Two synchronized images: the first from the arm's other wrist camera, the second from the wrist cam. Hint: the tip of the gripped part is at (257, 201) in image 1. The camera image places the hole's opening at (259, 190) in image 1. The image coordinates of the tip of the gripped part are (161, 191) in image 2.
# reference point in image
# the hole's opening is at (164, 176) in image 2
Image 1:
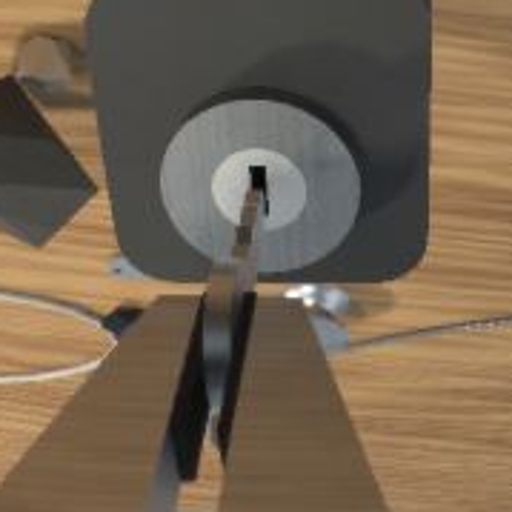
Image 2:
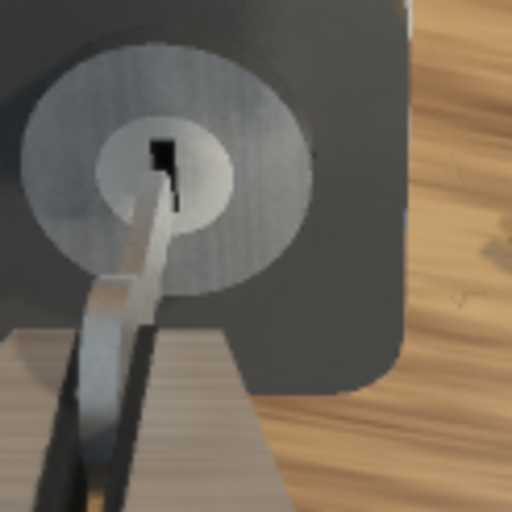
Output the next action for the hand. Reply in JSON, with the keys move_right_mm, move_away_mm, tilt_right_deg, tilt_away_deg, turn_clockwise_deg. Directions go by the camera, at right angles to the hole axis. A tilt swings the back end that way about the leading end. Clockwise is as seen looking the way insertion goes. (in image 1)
{"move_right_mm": 0.0, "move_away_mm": 0.0, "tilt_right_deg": 0, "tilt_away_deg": 0, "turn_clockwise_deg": 0}
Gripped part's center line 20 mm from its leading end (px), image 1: (241, 279)
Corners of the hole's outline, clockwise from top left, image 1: (248, 165), (265, 165), (269, 215), (253, 215)
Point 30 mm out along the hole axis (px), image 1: (234, 310)
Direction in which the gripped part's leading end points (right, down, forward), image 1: [-0.01, -0.52, 0.86]
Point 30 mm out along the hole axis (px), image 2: (127, 350)
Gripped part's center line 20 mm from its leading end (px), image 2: (136, 304)
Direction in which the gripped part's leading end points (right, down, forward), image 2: [0.01, -0.51, 0.86]
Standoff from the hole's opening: 3 mm
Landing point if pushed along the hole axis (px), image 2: (164, 176)
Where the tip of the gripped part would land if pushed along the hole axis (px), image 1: (259, 190)
